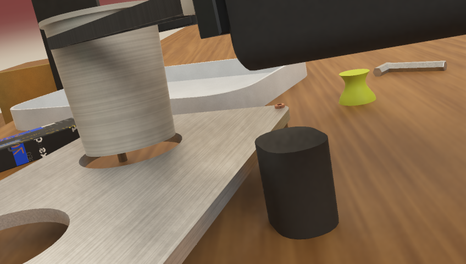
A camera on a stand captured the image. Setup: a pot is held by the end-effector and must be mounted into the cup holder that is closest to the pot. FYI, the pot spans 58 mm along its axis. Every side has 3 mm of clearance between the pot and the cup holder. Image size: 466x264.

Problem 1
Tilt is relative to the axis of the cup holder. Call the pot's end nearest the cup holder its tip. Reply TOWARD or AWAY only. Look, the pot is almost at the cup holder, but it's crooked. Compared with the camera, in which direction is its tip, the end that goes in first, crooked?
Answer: TOWARD

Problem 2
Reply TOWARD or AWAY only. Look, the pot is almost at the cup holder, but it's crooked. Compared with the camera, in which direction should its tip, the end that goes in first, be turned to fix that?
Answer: AWAY

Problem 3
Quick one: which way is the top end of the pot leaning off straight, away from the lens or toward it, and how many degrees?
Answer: Away from the lens, 5°
